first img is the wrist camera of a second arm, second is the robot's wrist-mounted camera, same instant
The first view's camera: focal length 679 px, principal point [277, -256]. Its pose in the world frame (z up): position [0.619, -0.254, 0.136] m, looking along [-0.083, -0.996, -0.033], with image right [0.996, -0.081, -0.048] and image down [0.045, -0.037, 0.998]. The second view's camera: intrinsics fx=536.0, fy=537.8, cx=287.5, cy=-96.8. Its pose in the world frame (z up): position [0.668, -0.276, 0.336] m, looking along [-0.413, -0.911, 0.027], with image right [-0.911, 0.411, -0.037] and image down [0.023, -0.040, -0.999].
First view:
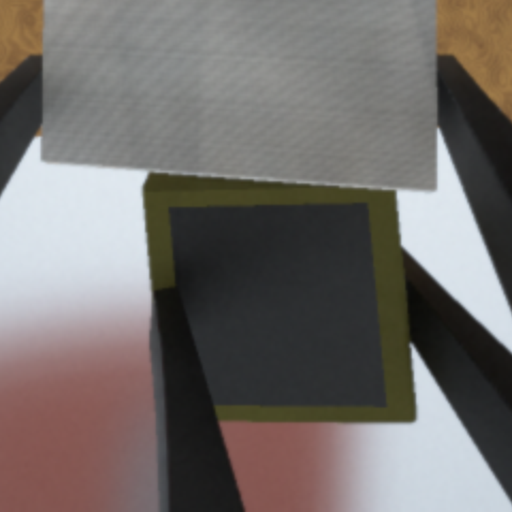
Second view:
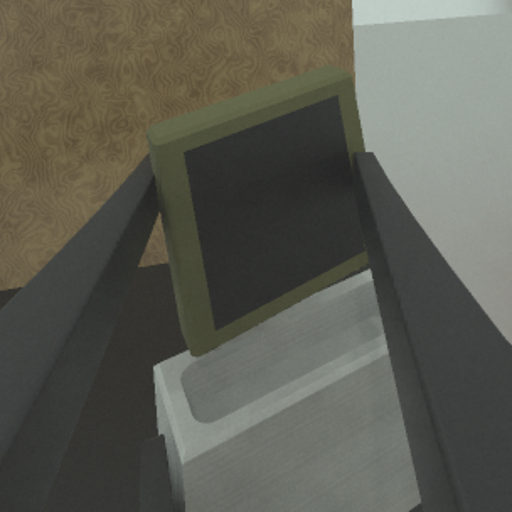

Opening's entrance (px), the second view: [303, 341]
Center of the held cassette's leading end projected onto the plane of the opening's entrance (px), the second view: [290, 321]
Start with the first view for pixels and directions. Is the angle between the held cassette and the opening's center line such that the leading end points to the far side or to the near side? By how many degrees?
Near side, 2 deg
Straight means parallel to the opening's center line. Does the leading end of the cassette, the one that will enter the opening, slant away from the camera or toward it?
toward
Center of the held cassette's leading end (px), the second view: [288, 292]
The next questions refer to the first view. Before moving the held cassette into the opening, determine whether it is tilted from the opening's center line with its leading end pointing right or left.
Left
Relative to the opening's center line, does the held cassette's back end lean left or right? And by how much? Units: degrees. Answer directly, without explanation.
Right, 6 deg
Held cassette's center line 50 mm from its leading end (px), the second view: [257, 116]
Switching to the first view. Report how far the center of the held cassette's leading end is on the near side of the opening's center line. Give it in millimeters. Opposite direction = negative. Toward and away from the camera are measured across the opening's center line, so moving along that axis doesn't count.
-8
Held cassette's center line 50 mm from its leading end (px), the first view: [287, 376]
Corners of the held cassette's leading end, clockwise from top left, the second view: [186, 331], [361, 239], [380, 257], [197, 358]
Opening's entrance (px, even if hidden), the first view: [263, 148]
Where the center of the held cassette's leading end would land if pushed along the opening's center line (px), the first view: [268, 129]
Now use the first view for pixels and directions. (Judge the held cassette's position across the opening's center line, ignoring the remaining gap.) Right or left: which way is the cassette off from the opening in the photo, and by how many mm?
Right, 1 mm
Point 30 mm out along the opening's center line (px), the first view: [263, 285]
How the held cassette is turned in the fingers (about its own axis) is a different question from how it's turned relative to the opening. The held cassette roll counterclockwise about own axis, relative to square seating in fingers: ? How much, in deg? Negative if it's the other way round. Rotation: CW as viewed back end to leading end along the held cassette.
26
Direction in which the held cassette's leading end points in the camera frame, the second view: [0.18, 0.98, 0.00]
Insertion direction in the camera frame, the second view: [0.07, 1.00, 0.00]
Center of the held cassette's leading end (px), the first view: [268, 165]
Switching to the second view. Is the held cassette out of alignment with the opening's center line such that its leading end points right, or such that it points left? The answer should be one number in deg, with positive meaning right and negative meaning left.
6
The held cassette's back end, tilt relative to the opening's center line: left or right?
Left
